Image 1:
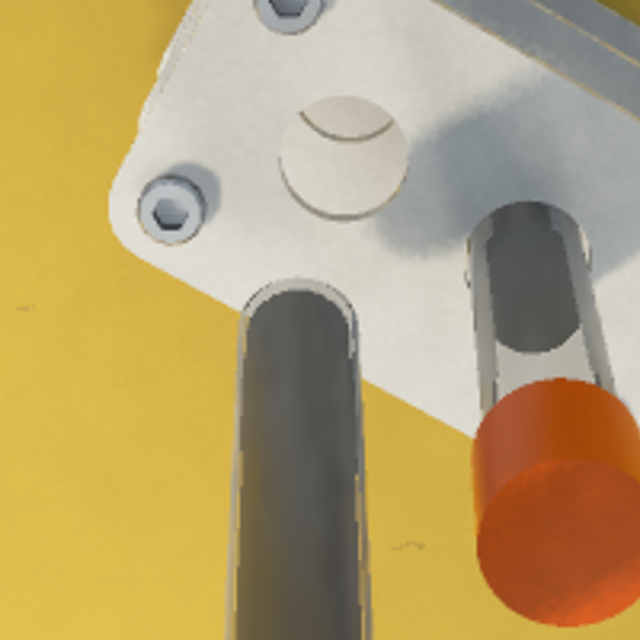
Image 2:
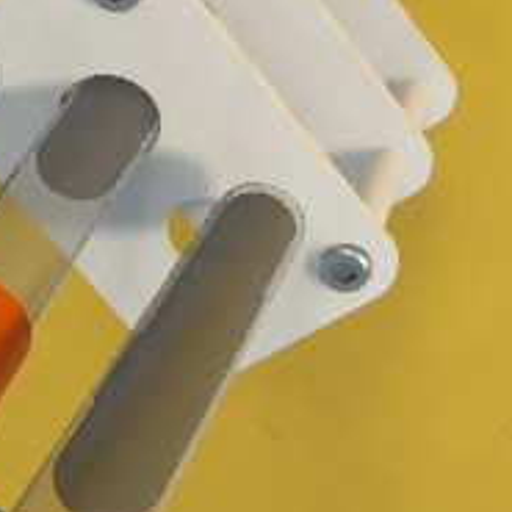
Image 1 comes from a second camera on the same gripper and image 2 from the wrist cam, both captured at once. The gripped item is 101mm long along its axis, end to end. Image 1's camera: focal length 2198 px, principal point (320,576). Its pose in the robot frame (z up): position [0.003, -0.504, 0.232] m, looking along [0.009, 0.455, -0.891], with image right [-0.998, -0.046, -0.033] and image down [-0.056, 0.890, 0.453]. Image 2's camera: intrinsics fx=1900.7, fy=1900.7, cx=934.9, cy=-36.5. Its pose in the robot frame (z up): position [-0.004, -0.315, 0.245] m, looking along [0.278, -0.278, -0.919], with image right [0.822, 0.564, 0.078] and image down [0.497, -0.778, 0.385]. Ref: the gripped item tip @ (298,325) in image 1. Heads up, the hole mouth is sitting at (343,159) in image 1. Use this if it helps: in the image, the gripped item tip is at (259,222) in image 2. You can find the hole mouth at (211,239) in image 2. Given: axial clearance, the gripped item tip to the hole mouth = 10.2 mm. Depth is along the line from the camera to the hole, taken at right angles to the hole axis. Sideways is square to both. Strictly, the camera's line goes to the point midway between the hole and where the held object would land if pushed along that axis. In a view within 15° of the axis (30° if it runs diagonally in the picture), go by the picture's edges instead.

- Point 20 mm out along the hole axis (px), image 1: (337,232)
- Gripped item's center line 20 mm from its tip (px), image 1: (298,452)
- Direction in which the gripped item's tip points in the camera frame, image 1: [-0.01, -0.58, 0.82]
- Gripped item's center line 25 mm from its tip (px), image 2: (202,319)
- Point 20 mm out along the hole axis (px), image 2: (160,336)
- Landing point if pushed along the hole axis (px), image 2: (281,177)
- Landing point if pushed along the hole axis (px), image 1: (303,285)
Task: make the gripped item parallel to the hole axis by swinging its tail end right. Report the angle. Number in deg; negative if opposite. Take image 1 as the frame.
-3
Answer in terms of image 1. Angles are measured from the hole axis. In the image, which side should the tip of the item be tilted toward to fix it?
Right
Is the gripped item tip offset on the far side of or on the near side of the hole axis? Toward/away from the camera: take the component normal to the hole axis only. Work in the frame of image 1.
Far side
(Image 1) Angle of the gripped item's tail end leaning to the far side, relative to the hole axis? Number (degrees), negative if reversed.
8
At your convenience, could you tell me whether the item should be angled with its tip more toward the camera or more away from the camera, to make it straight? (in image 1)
Away
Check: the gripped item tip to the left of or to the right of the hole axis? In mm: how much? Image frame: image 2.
Right, 3.9 mm
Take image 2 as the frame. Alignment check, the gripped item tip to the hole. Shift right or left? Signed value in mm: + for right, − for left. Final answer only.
-3.9
